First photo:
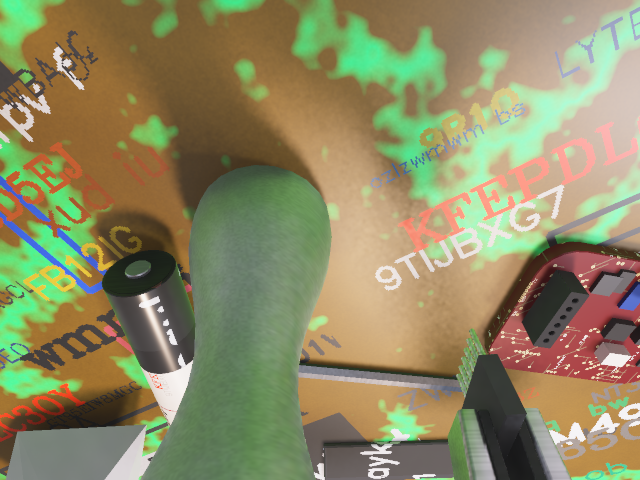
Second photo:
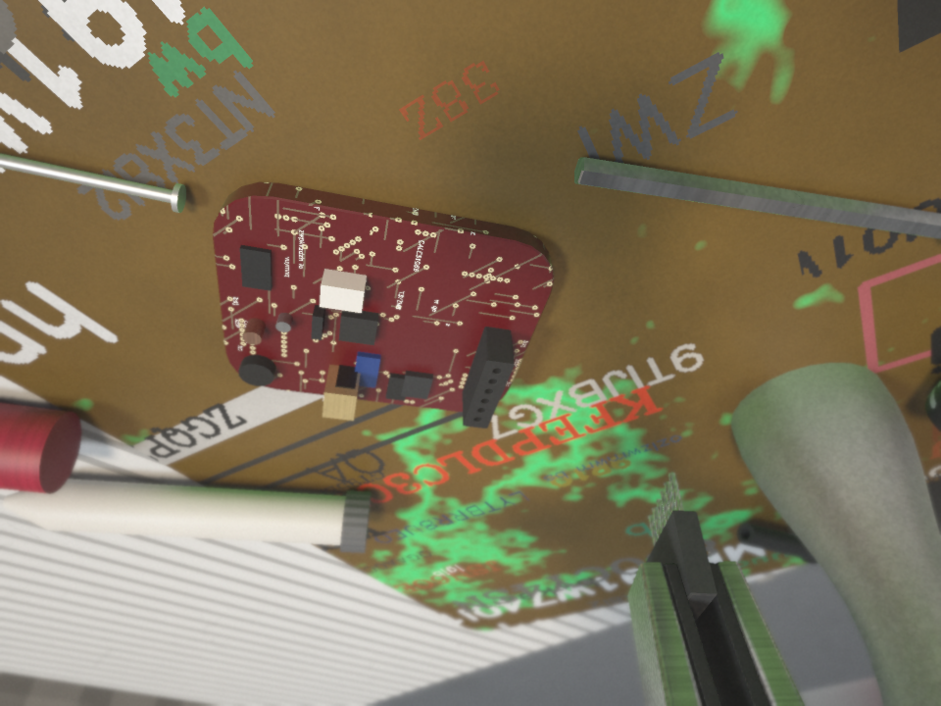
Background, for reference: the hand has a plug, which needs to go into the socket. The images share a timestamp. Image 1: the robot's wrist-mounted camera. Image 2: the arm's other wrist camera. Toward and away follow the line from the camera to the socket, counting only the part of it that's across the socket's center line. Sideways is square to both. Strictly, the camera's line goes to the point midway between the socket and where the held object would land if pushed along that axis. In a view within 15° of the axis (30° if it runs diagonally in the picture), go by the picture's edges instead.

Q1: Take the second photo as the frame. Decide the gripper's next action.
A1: Swing the plug's back end 4° to the right, pivoting on its leading end. Twist it 12° clockwise, as seen from its back end. Shift the plug 33.6 mm to the left and 17.6 mm nearer to the camera. Then push it straight in.
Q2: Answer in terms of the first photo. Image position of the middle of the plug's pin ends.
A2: [464, 353]
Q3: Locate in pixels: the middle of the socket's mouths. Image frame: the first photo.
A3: [560, 321]
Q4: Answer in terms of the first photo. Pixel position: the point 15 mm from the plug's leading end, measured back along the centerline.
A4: [486, 404]
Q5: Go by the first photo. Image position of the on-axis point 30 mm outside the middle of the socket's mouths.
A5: [611, 407]
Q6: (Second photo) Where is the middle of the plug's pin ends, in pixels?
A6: [661, 496]
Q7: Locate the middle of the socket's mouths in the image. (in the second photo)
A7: [487, 396]
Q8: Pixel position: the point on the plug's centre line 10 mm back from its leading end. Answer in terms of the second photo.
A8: [670, 540]
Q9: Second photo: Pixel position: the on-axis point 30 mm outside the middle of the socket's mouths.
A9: [493, 521]
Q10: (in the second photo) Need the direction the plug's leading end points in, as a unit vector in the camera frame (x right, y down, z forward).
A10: [0.04, -0.72, 0.69]
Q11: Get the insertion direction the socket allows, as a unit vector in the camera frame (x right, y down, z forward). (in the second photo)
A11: [-0.02, -0.73, 0.68]
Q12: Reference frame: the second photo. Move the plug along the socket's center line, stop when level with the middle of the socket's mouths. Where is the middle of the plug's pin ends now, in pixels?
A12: [640, 420]
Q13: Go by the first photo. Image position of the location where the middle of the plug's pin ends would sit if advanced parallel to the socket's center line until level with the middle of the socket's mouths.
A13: [446, 300]
